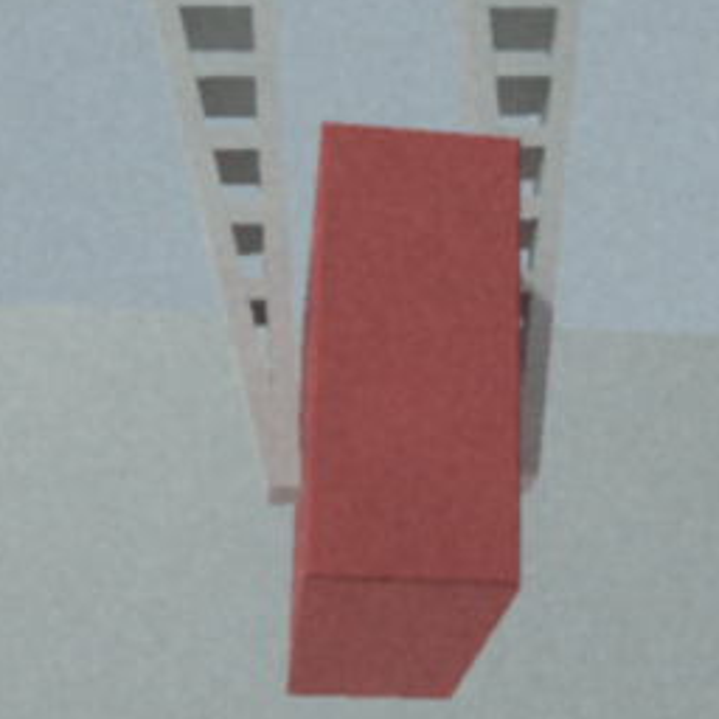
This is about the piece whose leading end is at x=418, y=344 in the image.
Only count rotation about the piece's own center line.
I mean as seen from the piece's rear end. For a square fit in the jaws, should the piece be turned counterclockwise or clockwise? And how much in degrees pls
clockwise, 5°
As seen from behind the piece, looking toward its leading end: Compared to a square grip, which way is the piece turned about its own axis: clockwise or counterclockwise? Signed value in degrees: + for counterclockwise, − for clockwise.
5
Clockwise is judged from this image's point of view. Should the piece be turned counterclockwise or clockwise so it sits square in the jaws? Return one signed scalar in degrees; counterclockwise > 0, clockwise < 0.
5
